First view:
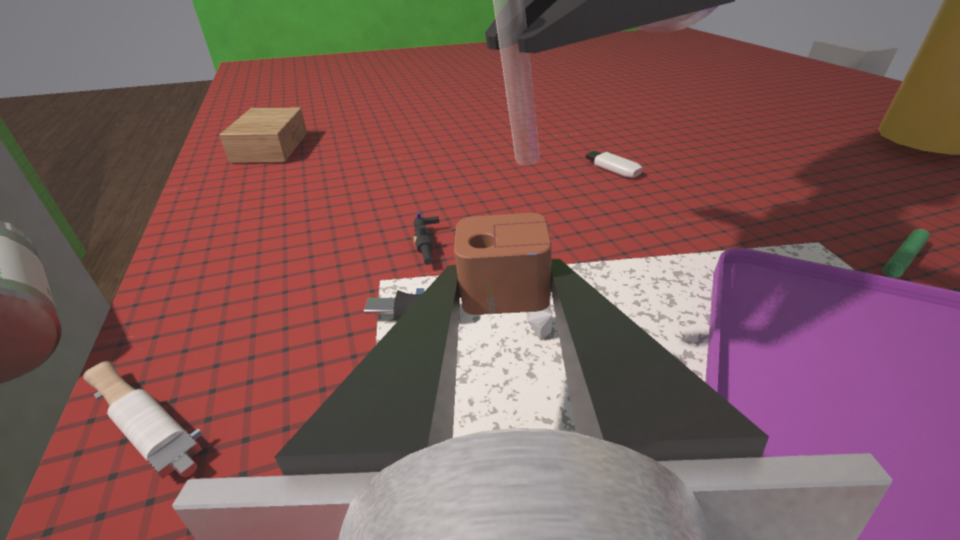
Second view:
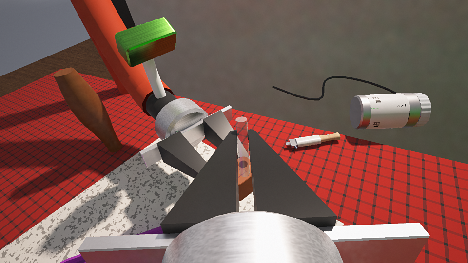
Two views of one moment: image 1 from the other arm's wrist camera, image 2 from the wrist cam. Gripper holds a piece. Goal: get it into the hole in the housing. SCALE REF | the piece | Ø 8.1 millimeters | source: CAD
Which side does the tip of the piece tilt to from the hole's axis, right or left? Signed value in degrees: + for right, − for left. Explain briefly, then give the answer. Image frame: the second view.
Tip at (244, 174)
50 mm back along its center line: (241, 119)
If it were straight, that would be at (241, 125)
The difference has a component of 0.1 px left
At about 1.44 px/mm, that's 0.1 / 1.44 = 0.1 mm
Its back end leans asin(0.1 / 50) = 0° that way
=> 0
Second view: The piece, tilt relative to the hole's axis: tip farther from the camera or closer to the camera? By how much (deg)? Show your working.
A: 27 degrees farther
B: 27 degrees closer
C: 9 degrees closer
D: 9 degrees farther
Tip at (244, 174)
50 mm back along its center line: (241, 119)
If it were straight, that would be at (241, 125)
The difference has a component of 6.6 px farther from the camera
At about 0.86 px/mm, that's 6.6 / 0.86 = 7.7 mm
Its back end leans asin(7.7 / 50) = 9° that way, so its tip points closer to the camera
=> C
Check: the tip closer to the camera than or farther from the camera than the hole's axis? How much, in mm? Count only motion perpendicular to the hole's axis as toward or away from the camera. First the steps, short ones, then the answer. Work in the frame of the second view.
The second view: tip at (244, 174), hole at (243, 164)
The first view: tip at (527, 159), hole at (482, 240)
Let g be the gap along the axis, d the offset away from the second view's camera, and s the offset to the right in the second view
s ≈ 0.9 mm
In the second view it looks -8.2 mm out along the axis: 0.68 g + 0.74 d = -8.2
In the first view it looks 25.7 mm out along the axis: 0.84 g - 0.4 d + 0.37 s = 25.7
Solving: g = 17.3 mm, d = -27.0 mm
=> closer, 27.0 mm
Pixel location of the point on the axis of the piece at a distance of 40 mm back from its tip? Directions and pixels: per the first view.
(512, 34)
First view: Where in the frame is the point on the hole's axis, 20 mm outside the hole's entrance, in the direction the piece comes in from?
(477, 184)
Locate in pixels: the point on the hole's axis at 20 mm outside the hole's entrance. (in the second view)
(242, 148)
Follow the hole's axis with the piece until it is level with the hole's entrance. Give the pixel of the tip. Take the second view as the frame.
(245, 187)
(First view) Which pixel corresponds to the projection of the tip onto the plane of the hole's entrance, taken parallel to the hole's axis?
(528, 204)
